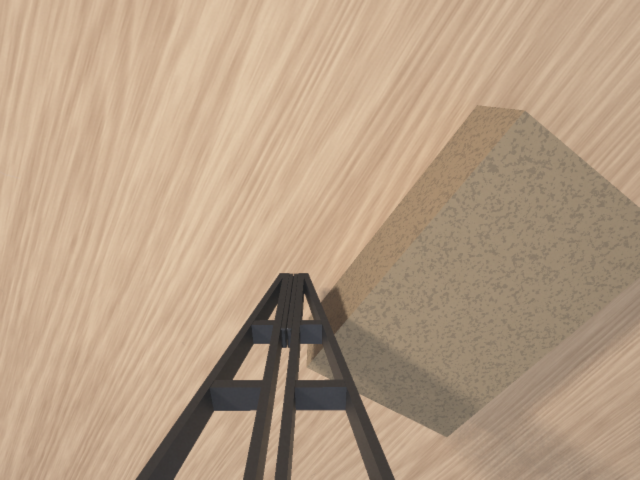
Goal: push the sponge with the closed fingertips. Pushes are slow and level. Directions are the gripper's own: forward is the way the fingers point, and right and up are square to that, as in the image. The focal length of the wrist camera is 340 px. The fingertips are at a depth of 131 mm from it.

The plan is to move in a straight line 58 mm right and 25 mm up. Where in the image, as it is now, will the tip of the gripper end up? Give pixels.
(456, 219)

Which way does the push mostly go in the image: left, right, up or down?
right

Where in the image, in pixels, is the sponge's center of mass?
(460, 287)

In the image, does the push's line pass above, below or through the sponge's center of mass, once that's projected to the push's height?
Above it

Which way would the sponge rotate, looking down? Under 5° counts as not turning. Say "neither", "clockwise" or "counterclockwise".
clockwise

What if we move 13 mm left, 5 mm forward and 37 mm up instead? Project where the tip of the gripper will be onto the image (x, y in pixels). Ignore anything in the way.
(256, 182)
